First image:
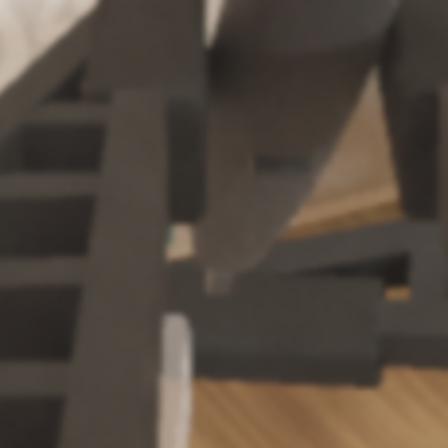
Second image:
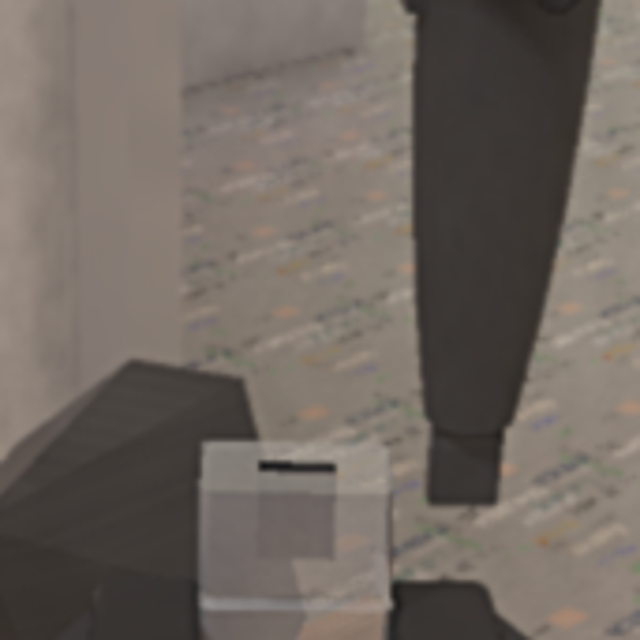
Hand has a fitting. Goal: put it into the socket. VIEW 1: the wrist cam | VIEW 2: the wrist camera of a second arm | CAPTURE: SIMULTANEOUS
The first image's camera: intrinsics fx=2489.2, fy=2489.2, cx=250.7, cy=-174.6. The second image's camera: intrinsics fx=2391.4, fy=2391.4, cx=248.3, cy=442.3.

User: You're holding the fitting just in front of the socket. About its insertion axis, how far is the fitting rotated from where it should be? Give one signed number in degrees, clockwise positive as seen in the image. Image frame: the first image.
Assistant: -6°
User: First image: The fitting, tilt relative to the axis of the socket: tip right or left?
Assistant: left
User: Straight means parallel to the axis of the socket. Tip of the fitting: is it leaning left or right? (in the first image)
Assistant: Left.
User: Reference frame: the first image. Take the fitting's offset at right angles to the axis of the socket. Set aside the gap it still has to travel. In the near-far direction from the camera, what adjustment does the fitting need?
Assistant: Move it nearer the camera.
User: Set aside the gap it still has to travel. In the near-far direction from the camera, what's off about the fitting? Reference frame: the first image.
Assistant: It's too far from the camera.
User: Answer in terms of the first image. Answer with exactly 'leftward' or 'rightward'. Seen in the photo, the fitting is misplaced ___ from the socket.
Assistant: rightward
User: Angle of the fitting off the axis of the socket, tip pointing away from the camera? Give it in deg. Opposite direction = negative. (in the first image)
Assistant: -1
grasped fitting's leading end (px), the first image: (216, 268)
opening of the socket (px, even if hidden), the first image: (117, 389)
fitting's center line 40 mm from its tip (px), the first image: (290, 57)
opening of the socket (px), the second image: (297, 467)
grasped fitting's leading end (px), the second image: (460, 501)
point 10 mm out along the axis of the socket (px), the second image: (299, 329)
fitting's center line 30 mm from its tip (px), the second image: (501, 71)
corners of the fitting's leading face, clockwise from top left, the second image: (423, 495), (493, 495), (497, 506), (427, 507)
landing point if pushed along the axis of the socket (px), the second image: (460, 505)
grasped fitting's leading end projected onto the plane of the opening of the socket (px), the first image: (216, 269)
